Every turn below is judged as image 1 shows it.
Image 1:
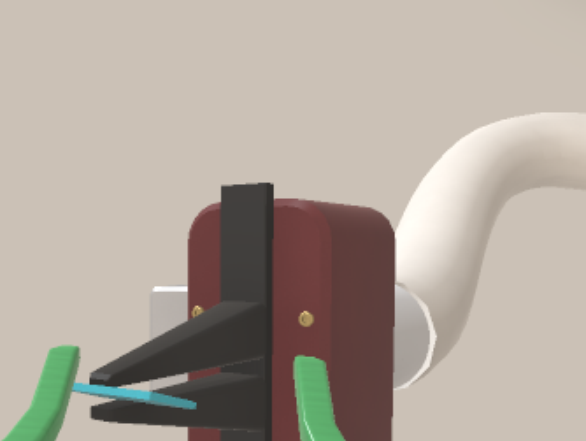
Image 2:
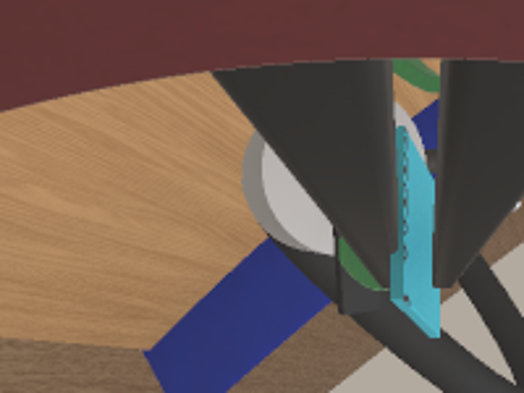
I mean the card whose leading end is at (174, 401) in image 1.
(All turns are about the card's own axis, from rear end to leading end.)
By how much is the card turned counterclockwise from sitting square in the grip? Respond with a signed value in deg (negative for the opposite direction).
-15.9

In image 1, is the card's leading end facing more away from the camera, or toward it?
Toward

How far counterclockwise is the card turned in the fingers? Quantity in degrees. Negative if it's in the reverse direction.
-15.9
